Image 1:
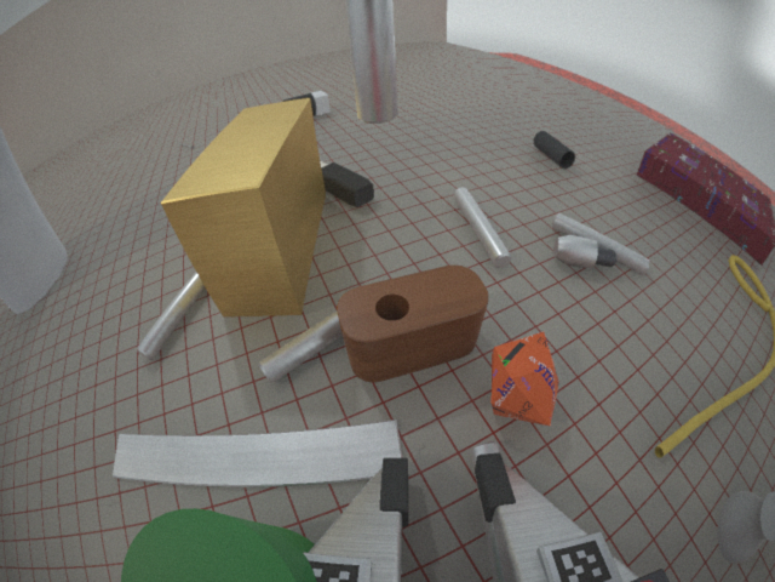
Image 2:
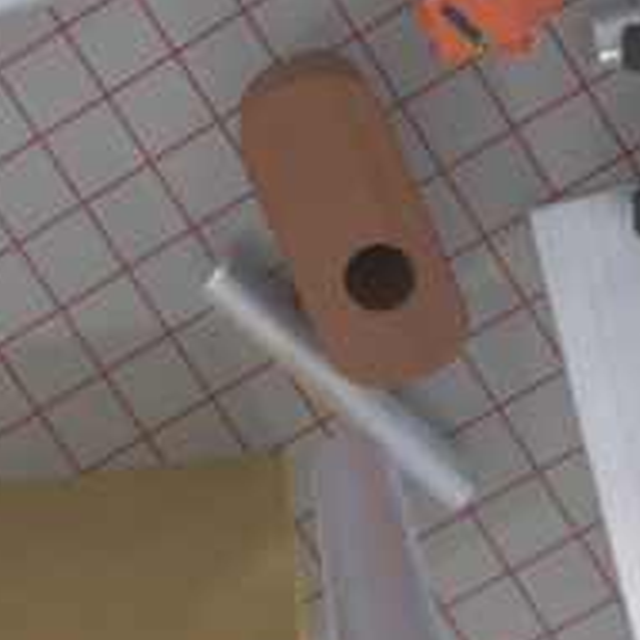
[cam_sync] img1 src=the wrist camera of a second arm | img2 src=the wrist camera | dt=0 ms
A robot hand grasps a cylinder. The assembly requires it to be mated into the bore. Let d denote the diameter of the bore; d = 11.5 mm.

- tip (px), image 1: (378, 118)
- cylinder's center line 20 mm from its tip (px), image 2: (372, 567)
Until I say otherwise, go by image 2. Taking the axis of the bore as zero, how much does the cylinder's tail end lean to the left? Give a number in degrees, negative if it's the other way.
0
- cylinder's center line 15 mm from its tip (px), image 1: (373, 59)
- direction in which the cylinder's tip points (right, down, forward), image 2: [0.04, -0.15, 0.99]
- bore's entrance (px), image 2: (379, 278)
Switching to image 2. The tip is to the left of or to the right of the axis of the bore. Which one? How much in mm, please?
9.9 mm left
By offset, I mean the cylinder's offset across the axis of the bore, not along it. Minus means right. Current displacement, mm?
9.9 mm
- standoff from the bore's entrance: 60.4 mm
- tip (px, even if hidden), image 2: (353, 468)
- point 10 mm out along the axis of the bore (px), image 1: (391, 287)
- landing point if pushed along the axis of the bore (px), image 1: (388, 285)
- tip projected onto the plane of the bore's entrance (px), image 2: (320, 293)
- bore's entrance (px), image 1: (392, 307)
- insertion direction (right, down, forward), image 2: [0.04, -0.14, 0.99]
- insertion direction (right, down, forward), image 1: [0.04, 0.66, 0.75]
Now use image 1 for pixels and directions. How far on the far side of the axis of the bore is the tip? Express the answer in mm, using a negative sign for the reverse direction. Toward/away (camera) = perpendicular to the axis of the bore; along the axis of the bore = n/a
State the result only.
9.8
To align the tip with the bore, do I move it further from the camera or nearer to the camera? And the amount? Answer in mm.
9.8 mm nearer
